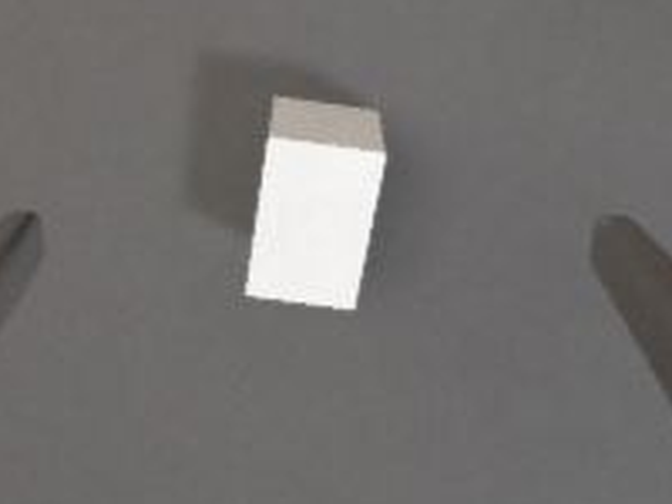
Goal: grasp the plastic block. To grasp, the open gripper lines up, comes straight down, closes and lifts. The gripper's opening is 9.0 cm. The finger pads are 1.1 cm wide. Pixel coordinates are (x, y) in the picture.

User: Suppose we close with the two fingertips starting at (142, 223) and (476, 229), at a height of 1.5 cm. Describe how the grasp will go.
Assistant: It's held firmly, and lifts cleanly.
